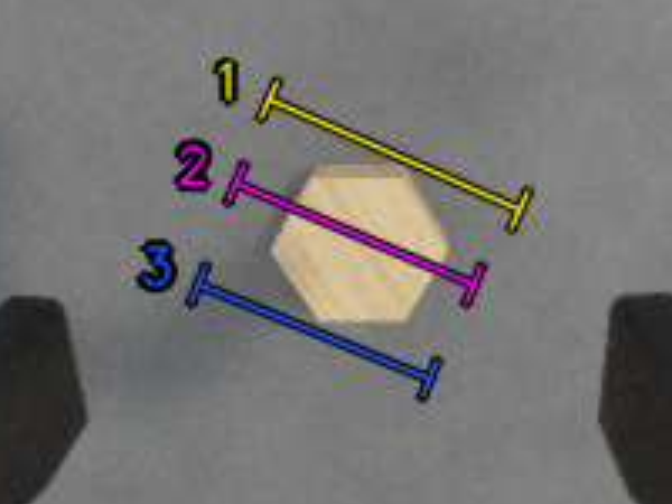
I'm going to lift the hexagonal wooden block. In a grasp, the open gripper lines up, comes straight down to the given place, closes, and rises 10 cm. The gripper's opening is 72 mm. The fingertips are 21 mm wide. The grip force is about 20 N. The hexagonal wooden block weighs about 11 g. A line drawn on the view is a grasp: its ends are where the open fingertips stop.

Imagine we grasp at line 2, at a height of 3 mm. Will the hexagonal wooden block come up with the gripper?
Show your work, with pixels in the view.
Open fingertips: (236, 183) and (473, 284)
Way in: clear.
The fingers overlap it by 9 mm from their tips.
Width at the pads: 41 mm
Once gripped, the pads press on it head-on.
Weight: about 11 g
Center of mass: (360, 243), 1 mm horizontally from the middle of where it's gripped
The pads can hold that.
Answer: Yes
